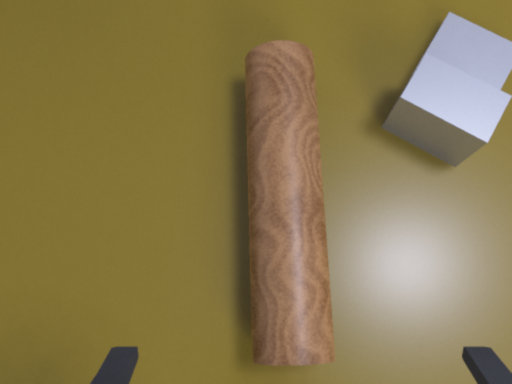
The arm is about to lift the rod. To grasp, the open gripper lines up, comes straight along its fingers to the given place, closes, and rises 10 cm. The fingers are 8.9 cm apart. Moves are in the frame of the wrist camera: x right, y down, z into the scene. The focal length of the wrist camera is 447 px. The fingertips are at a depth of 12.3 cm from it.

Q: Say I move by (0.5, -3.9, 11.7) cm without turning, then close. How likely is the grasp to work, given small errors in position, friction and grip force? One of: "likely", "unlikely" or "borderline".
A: borderline
